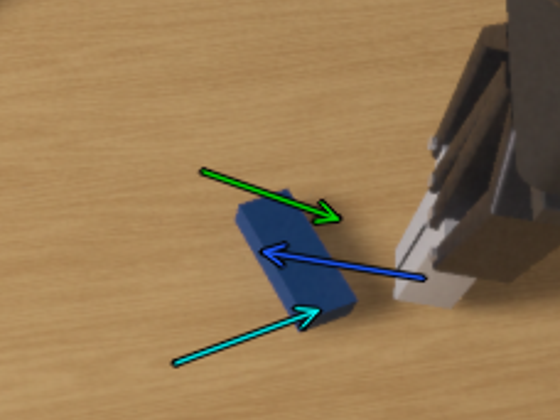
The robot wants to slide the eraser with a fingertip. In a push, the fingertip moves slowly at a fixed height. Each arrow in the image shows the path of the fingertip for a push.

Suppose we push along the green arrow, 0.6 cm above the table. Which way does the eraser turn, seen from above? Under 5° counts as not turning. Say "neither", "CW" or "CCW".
CW
